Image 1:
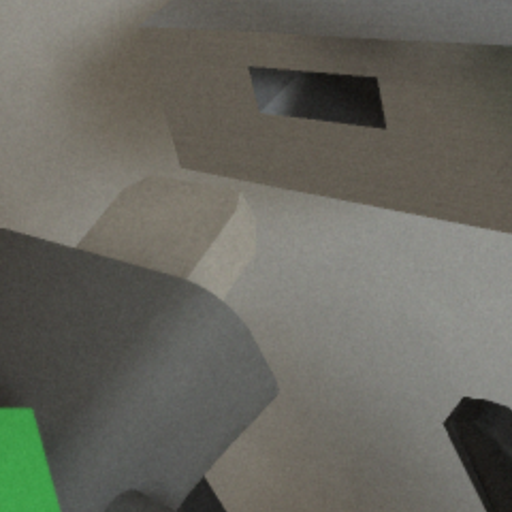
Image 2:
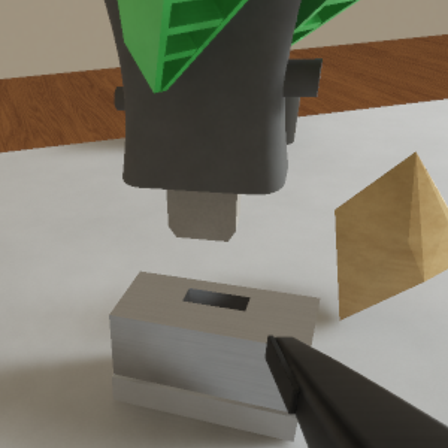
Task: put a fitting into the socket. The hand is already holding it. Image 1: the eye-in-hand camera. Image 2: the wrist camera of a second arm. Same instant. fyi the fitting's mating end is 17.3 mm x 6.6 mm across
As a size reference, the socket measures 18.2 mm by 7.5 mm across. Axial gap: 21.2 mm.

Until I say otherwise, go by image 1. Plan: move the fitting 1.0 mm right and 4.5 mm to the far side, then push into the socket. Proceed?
No. That move goes the wrong way. Tilt the fitting's rear end 7° left and 7° to the near side, pivoting on its tip. Turn it 3° clockwise, as seen from its rear end. Move the fitting 1.0 mm right and 4.5 mm to the near side. Then guide it straight in.

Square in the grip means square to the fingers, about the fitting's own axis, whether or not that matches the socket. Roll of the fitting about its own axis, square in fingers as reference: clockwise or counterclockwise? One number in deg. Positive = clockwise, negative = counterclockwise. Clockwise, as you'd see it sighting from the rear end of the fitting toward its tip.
-32
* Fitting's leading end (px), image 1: (202, 197)
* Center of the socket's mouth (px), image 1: (314, 96)
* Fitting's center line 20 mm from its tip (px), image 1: (110, 318)
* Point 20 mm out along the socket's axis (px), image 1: (230, 181)
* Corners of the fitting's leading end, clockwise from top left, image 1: (151, 175), (240, 190), (256, 221), (167, 203)
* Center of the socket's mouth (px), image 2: (216, 299)
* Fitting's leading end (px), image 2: (204, 233)
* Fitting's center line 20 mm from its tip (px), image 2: (203, 163)
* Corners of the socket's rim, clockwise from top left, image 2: (189, 288), (250, 297), (245, 311), (182, 301)
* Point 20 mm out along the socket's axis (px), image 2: (220, 235)
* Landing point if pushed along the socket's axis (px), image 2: (200, 301)
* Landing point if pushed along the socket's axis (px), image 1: (290, 108)
